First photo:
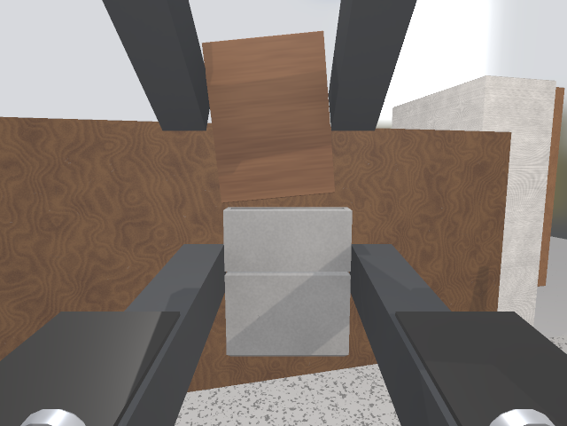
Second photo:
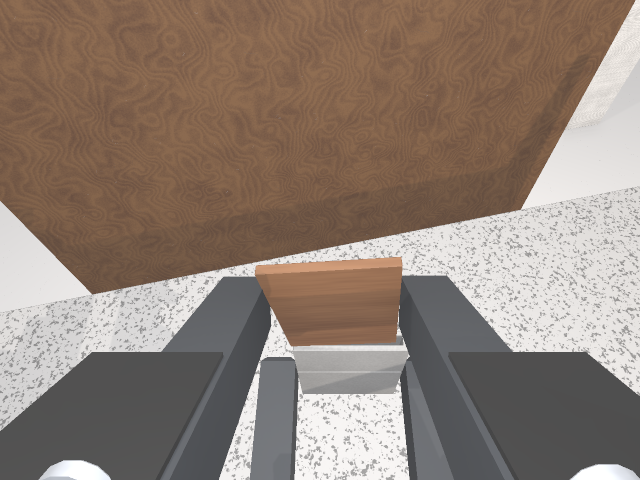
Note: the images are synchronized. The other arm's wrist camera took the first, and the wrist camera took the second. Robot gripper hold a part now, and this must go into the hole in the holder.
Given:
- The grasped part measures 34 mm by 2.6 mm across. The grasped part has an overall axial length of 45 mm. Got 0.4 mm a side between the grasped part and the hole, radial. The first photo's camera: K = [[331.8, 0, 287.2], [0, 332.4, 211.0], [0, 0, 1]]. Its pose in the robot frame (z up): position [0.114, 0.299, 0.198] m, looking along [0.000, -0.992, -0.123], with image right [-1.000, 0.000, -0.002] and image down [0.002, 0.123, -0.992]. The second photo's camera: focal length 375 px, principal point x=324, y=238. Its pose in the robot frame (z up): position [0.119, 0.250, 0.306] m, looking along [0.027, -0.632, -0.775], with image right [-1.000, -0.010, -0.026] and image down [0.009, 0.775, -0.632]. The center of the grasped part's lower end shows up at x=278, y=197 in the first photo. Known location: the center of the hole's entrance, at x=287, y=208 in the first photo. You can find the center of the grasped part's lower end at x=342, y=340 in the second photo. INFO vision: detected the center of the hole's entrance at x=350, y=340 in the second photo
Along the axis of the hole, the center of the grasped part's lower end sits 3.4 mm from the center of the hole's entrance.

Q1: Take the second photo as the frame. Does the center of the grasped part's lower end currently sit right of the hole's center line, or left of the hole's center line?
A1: left
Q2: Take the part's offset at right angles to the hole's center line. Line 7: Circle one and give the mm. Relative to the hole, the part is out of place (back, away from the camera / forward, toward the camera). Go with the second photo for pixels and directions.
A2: Forward, toward the camera, 2 mm
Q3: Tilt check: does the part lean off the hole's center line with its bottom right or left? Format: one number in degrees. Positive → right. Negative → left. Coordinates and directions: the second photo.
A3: 5
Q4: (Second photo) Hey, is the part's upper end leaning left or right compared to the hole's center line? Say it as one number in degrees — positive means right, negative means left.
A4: -5
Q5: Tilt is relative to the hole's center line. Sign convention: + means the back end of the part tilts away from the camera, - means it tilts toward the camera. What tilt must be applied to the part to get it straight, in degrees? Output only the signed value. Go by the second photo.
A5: +2
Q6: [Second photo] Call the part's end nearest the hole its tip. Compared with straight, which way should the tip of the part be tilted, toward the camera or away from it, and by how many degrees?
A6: Toward the camera, 2°
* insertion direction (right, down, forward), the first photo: [0.00, 0.99, 0.12]
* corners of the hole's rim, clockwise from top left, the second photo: x=299, y=335, x=402, y=335, x=403, y=345, x=298, y=345
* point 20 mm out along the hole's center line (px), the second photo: x=352, y=311
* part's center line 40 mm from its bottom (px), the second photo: x=329, y=277
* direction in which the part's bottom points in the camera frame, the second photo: [0.12, 0.60, 0.79]
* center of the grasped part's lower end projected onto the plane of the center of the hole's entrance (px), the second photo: x=342, y=345
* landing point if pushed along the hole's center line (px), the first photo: x=278, y=208
